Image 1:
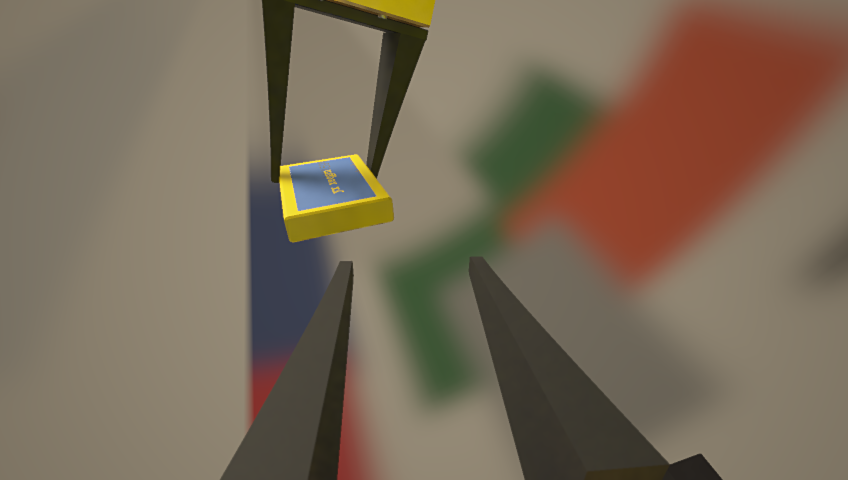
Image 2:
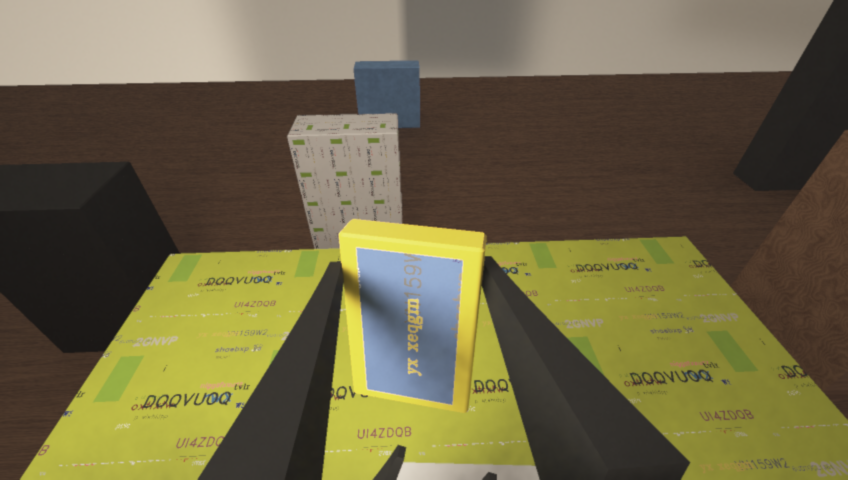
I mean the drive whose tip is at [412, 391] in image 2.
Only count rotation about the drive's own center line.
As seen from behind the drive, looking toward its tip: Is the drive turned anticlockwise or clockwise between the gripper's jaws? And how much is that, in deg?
Clockwise, 17 degrees
